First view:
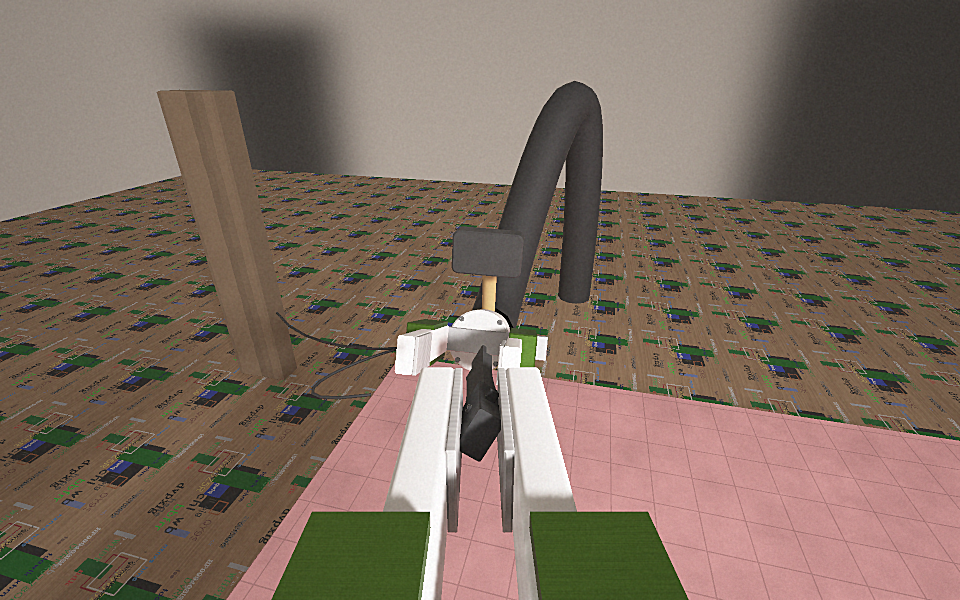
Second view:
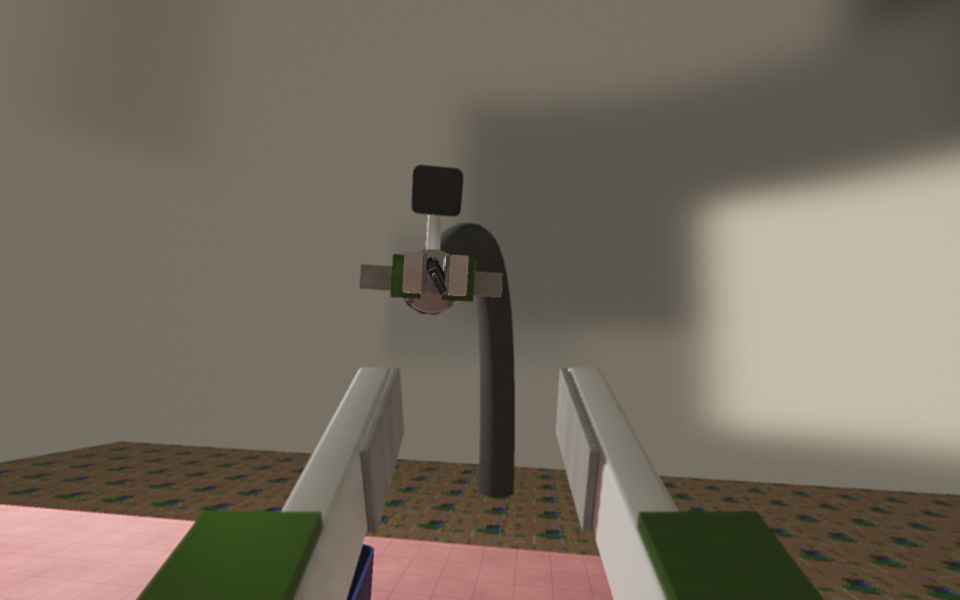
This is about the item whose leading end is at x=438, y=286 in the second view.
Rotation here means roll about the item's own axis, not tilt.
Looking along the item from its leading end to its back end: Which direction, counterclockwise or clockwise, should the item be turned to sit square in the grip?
Clockwise
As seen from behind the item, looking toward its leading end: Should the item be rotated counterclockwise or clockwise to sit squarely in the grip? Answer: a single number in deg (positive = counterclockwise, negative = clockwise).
+31
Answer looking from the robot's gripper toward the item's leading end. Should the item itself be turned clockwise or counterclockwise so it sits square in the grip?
Counterclockwise
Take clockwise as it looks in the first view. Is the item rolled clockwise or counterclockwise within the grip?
Clockwise
